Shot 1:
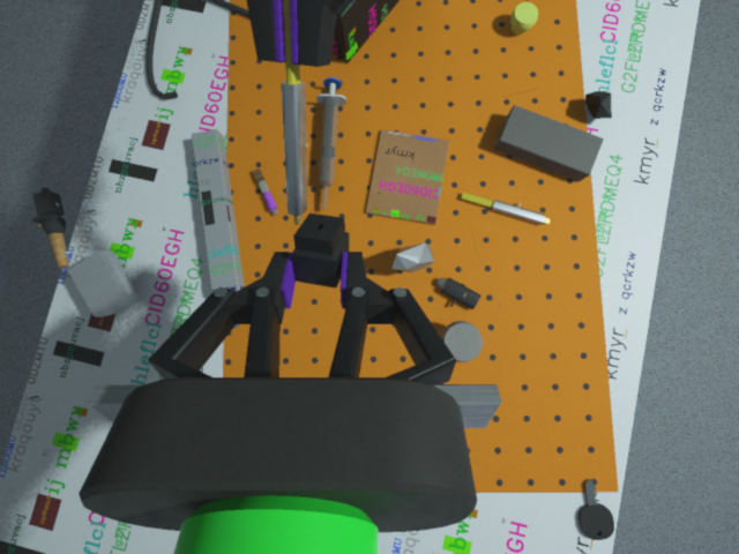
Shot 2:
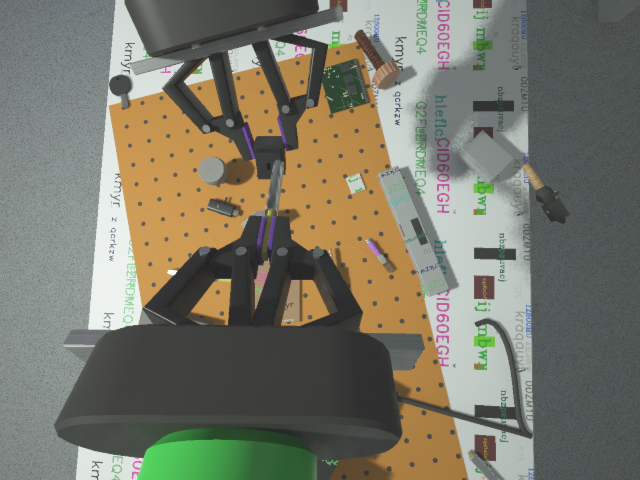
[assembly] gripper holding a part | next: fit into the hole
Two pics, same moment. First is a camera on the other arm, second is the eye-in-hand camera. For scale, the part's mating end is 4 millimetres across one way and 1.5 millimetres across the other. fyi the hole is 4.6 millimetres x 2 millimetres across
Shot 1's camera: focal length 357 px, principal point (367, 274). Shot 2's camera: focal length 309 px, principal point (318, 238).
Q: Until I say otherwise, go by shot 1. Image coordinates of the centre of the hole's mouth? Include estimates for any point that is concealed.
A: (320, 226)
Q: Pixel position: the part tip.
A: (298, 223)
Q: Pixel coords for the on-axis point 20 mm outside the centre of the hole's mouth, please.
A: (316, 179)
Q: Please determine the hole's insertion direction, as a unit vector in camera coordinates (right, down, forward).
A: [-0.03, 0.77, 0.63]
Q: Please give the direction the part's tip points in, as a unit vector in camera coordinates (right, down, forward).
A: [-0.08, 0.82, 0.56]
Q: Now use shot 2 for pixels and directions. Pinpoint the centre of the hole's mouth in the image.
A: (268, 166)
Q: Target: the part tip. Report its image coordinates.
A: (279, 161)
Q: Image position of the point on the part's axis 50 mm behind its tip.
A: (270, 216)
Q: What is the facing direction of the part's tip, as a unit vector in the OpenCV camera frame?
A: [0.00, -0.72, 0.69]
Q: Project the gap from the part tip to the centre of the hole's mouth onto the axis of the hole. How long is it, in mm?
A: 3.1 mm
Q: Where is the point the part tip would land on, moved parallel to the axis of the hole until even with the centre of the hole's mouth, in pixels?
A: (279, 159)
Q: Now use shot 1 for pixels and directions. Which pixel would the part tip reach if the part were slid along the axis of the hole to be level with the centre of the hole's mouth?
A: (298, 230)
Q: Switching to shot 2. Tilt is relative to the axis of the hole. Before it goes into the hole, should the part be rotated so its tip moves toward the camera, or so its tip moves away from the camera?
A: It should be rotated so its tip moves away from the camera.
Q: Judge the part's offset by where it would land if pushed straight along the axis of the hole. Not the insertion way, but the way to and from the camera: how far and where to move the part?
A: 6.3 mm farther from the camera
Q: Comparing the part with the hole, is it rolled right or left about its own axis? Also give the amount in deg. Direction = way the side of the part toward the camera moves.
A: Can't tell exactly from this view: somewhere between 12° left and 27° right. I'd look again from closer, or from another side.
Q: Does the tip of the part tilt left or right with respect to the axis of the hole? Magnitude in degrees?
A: Right, 1°
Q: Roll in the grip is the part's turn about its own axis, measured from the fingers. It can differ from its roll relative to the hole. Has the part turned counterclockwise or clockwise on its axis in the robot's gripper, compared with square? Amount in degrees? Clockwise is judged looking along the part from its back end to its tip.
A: Hard to tell from this view: probably between 28° clockwise and 11° counterclockwise. I'd look again from closer, or from another side.
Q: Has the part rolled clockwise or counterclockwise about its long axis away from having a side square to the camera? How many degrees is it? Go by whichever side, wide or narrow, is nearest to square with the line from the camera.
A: Hard to tell from this view: probably between 2° counterclockwise and 43° counterclockwise. A closer look or another angle would help.
